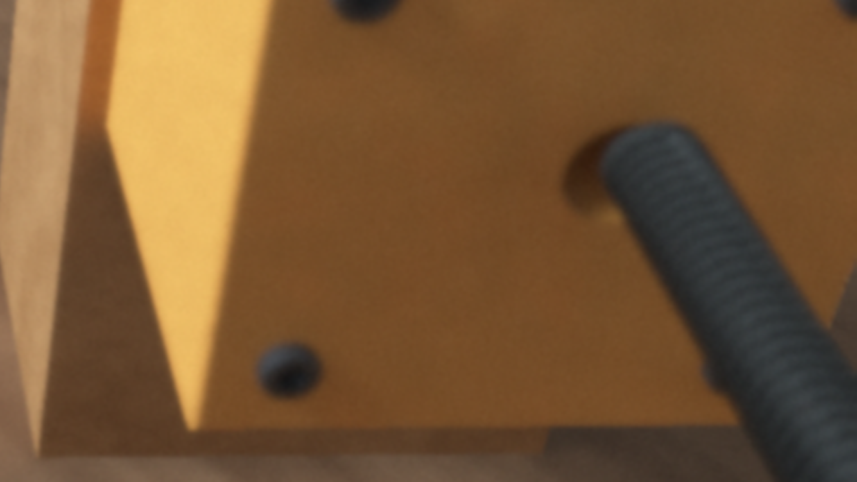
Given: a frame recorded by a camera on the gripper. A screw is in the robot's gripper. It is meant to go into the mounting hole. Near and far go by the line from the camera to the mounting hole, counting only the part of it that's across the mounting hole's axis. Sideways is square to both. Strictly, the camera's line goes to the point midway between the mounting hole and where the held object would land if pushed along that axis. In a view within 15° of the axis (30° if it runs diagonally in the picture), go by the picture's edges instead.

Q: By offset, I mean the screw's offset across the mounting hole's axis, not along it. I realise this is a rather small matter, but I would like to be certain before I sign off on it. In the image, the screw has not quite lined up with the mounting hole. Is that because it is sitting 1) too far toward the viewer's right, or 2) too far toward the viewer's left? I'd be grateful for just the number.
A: 1
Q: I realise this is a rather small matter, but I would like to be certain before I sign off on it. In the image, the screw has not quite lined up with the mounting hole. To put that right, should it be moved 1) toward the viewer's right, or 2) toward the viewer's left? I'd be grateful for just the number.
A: 2
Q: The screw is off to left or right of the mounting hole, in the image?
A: Right
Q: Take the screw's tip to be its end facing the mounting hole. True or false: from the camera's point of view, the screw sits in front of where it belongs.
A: True
